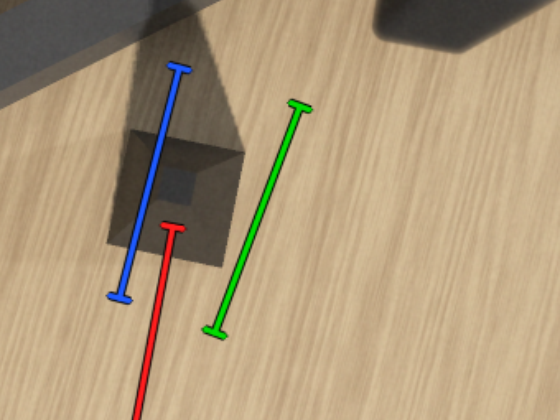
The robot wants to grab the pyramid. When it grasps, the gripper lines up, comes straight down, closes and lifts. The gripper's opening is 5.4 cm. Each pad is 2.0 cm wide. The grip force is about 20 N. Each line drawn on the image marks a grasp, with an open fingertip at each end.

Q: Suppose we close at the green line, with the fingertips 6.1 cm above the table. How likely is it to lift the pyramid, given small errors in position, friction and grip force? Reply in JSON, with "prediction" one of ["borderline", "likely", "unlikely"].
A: {"prediction": "unlikely"}
